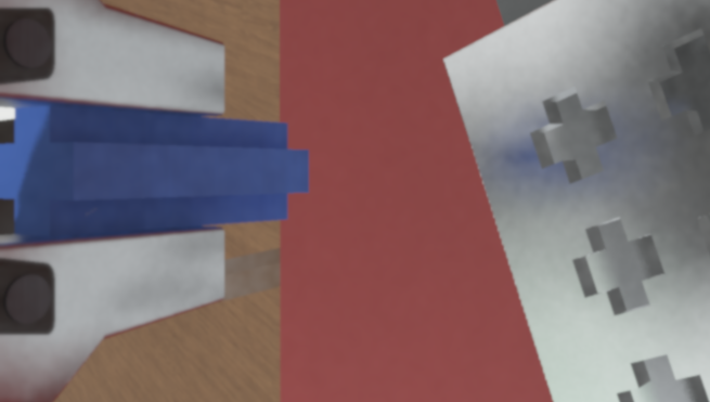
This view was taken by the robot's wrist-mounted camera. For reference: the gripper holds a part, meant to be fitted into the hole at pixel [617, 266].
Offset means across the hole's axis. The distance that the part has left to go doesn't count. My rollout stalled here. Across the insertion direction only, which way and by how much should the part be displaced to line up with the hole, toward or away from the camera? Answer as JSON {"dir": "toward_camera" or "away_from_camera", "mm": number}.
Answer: {"dir": "toward_camera", "mm": 34.8}
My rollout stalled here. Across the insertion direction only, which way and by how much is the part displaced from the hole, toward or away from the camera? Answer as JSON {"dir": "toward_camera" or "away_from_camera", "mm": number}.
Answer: {"dir": "away_from_camera", "mm": 34.8}
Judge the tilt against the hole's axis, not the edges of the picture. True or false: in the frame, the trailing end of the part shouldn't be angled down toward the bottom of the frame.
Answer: False
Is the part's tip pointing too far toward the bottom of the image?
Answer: Yes
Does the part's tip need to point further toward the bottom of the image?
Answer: No
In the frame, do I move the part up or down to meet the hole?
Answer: down
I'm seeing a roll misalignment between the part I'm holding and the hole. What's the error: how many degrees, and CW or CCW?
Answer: 19.6° CW
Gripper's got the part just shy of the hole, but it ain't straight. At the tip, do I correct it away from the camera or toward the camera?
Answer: Toward
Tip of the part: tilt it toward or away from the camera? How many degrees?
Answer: Toward, 4.9°
